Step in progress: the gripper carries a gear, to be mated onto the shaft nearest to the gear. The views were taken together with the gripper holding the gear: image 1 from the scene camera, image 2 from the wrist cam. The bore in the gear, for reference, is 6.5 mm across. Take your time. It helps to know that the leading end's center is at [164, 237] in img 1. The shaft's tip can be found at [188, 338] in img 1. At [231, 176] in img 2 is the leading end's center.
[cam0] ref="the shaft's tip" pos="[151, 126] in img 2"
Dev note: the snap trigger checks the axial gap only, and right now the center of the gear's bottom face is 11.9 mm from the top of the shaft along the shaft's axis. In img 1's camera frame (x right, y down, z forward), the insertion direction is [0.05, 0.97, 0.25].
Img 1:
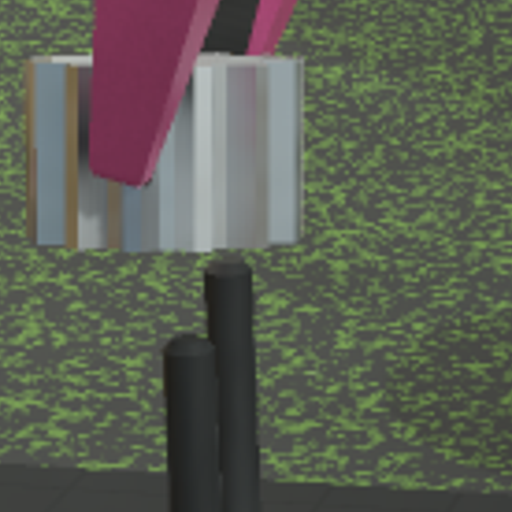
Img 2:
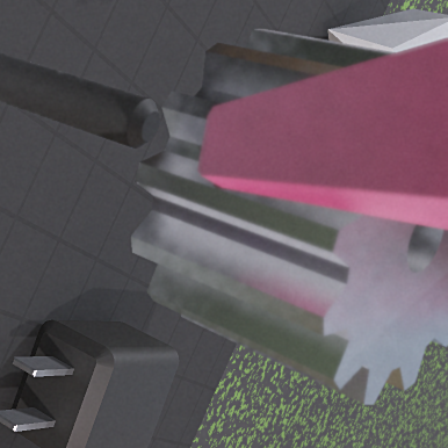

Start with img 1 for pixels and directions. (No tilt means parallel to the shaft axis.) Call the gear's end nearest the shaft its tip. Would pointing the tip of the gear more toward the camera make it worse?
Yes
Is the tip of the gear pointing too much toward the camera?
Yes
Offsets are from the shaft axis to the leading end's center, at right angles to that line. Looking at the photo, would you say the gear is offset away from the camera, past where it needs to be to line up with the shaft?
Yes
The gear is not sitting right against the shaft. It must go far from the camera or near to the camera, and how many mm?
Near to the camera, by 1.7 mm.
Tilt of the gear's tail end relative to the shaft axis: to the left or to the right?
Right
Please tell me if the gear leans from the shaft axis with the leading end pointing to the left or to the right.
Left
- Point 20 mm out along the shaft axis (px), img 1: [181, 173]
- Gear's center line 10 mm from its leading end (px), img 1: [164, 152]
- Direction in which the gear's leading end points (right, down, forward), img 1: [0.00, 0.99, 0.10]
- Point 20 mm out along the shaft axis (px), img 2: [316, 180]
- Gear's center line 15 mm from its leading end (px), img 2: [364, 219]
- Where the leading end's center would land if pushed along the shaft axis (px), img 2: [138, 144]
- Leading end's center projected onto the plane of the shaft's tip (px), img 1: [168, 335]
